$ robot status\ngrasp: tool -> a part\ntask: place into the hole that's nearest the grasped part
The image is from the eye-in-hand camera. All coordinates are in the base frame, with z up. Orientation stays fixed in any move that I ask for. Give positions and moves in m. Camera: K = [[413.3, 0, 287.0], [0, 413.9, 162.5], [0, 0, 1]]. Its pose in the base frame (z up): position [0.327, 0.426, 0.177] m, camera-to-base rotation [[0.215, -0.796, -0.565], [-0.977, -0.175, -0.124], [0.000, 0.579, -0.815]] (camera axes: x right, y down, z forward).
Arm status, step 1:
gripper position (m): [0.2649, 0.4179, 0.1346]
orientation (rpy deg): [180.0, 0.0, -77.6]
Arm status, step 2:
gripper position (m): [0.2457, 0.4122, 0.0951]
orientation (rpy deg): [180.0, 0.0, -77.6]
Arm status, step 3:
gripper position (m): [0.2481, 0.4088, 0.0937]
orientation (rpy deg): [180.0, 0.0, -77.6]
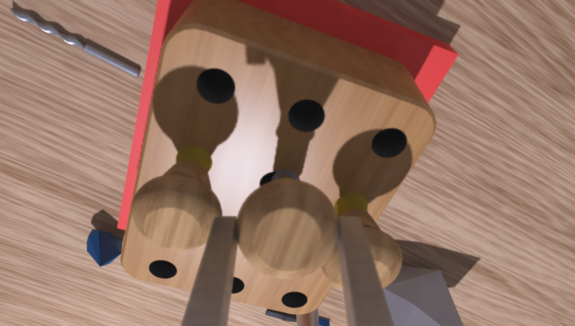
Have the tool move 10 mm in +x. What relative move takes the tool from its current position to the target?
[0.0100, 0.0000, 0.0000]
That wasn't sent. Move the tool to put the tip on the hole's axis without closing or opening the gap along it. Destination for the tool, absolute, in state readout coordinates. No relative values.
[0.2436, 0.4118, 0.0937]
